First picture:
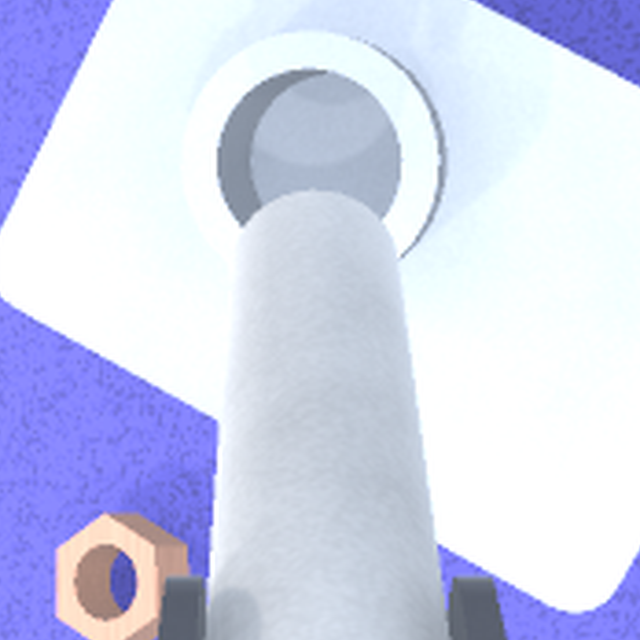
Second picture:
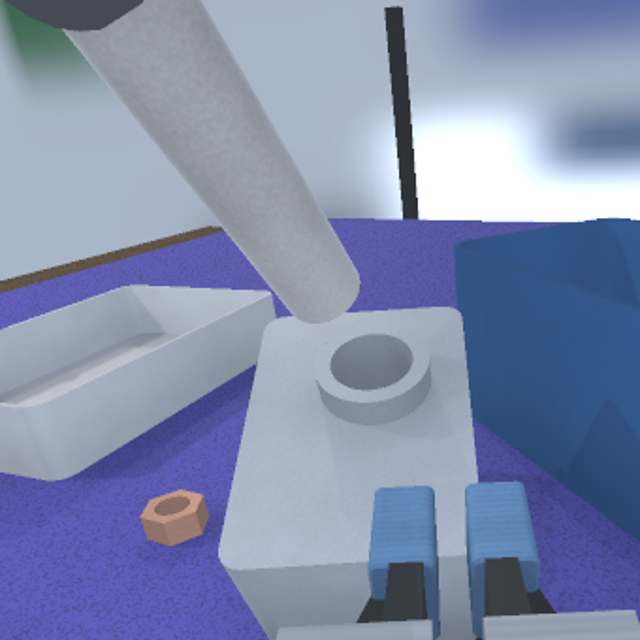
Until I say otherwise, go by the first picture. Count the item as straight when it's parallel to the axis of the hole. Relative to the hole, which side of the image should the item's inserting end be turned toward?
Right
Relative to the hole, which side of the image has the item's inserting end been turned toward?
Left
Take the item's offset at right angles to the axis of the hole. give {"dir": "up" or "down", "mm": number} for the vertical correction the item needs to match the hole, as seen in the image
{"dir": "up", "mm": 10.3}
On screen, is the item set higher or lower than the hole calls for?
lower
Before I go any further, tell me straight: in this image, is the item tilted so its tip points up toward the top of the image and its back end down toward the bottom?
Yes
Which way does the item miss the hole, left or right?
right
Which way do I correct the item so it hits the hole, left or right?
left
